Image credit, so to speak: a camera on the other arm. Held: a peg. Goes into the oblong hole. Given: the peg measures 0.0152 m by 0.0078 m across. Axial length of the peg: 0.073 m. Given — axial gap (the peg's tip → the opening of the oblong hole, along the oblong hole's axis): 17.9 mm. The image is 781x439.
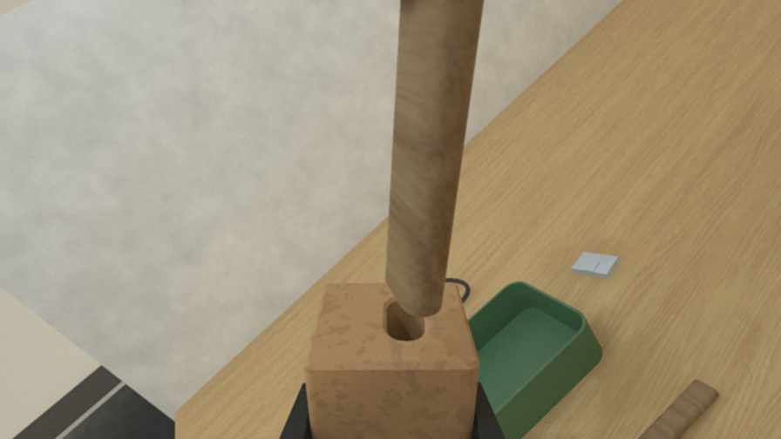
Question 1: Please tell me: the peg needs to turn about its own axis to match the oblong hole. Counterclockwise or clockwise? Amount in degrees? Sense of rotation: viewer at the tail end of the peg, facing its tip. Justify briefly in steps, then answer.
Across its tip, its midline runs from (396, 296) to (427, 290)
Matched to the oblong hole, that would run from (395, 293) to (428, 294)
So it's rolled about 21° counterclockwise
Final answer: Clockwise, 21°
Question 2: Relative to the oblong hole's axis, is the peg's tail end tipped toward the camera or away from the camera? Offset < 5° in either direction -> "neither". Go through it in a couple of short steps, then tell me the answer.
If it were straight, the peg would be seen about 56° from end-on
It's seen about 53° from end-on
Its tail end leans 56 - 53 = 3° toward the camera, so its tip points away from the camera
Final answer: neither
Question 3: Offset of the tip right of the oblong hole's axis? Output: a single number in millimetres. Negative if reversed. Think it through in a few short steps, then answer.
Tip at (411, 293), oblong hole at (405, 316)
Gap along the axis ≈ 17.9 mm
Pushed straight in, it lands at (410, 366)
Its miss has a component of 6.1 px right
Scale that way ≈ 4.38 px/mm
Offset = 6.1 / 4.38 = 1.4 mm
Final answer: 1.4
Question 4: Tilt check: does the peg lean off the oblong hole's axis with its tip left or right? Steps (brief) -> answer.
Tip at (411, 293)
30 mm back along its center line: (426, 140)
If it were straight, that would be at (414, 137)
The difference has a component of 11.4 px right
At about 6.27 px/mm, that's 11.4 / 6.27 = 1.8 mm
Its tail end leans asin(1.8 / 30) = 3° that way, so its tip points left
Final answer: Left
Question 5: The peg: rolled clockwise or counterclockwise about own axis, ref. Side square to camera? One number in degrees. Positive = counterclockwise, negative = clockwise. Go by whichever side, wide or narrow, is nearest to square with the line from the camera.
27
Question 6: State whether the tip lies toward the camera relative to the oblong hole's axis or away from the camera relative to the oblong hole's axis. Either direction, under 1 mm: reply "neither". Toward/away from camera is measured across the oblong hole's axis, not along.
Toward
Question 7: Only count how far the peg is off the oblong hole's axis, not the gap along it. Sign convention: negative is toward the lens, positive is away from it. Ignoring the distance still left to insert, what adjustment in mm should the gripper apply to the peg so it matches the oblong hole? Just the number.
17.0
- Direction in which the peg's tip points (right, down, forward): [-0.05, 0.89, 0.45]
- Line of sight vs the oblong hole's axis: 53°
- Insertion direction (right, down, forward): [0.01, 0.92, 0.39]
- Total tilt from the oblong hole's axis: 5°
